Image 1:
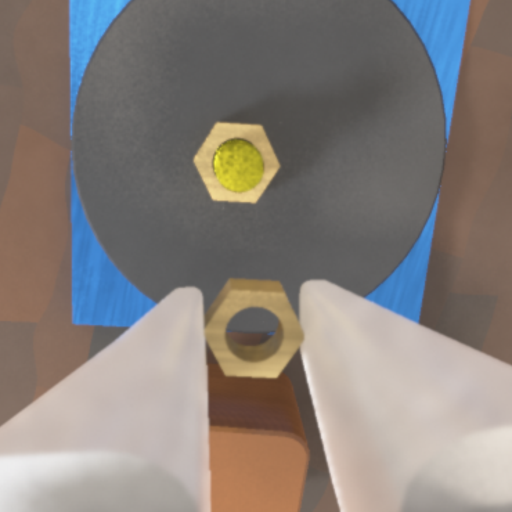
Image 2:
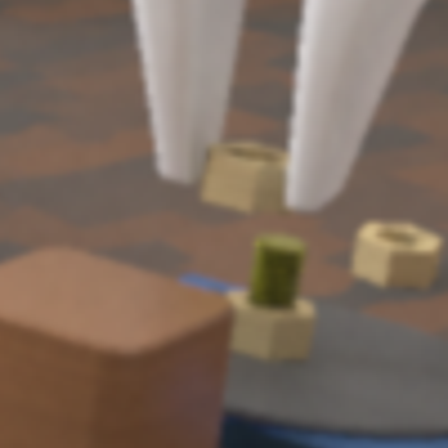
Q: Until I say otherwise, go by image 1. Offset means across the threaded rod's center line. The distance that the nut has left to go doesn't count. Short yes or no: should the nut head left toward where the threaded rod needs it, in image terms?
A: Yes
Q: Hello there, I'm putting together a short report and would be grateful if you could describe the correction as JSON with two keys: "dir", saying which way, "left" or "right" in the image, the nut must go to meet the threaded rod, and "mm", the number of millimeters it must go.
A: {"dir": "left", "mm": 2.1}
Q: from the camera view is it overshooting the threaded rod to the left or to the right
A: to the right
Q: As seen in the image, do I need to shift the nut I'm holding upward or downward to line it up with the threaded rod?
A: upward
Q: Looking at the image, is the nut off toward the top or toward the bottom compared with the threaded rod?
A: It's off toward the bottom of the image.
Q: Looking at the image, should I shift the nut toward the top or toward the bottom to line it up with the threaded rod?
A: Shift it toward the top of the image.
